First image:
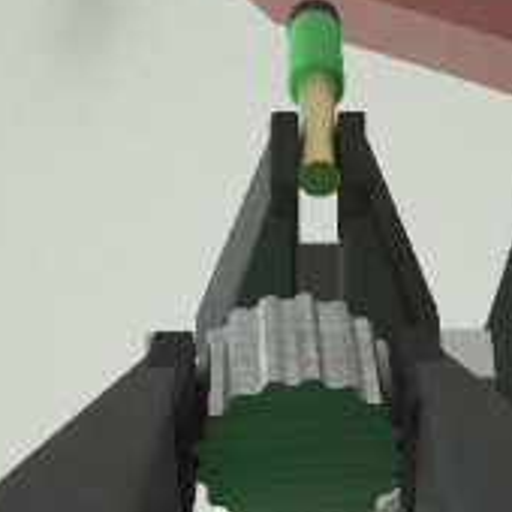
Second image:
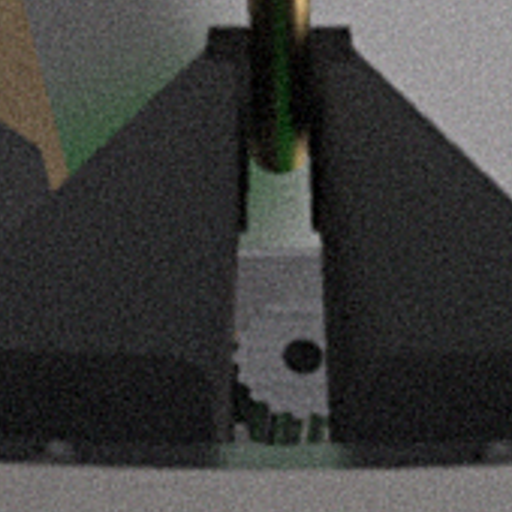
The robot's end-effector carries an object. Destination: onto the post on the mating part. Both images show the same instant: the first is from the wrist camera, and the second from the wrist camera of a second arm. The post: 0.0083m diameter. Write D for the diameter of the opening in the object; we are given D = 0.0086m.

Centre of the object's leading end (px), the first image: x=292, y=374
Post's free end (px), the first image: x=319, y=179
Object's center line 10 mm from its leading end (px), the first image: x=296, y=419
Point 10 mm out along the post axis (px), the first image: x=320, y=202
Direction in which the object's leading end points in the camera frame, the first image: [-0.04, -0.63, 0.77]
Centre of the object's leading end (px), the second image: x=303, y=356
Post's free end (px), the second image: x=279, y=152
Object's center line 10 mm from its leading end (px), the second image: x=299, y=380
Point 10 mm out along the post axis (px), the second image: x=279, y=192
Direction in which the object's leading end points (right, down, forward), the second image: [0.05, -0.68, -0.73]
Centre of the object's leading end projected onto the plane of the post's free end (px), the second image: x=310, y=133
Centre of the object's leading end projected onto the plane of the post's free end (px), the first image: x=294, y=162
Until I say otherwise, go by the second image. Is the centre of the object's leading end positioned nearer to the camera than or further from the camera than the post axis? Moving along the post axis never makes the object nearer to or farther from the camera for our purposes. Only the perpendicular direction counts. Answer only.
Further
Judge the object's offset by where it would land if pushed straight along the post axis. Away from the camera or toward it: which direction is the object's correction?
Toward the camera.
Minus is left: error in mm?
5 mm
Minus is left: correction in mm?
-5 mm
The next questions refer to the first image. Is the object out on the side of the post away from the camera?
No
